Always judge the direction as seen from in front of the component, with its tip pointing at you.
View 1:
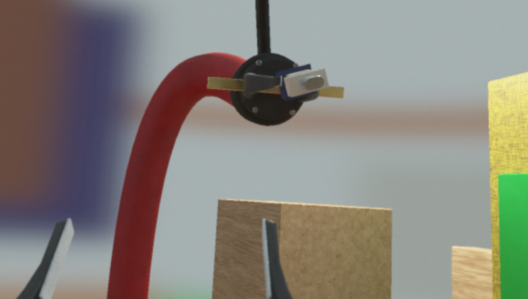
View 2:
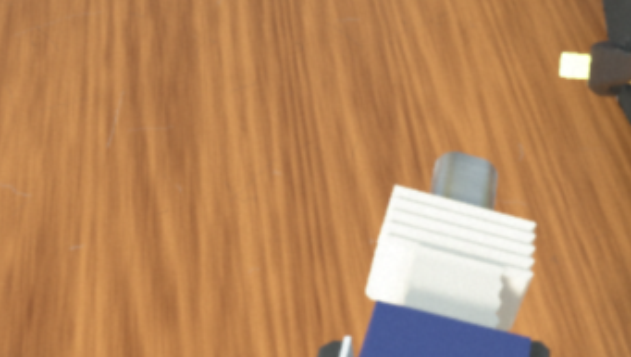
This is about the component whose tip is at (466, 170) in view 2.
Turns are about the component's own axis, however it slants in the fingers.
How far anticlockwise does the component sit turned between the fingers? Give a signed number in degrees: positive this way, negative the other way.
19

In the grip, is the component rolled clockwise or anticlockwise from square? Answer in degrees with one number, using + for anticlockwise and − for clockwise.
19
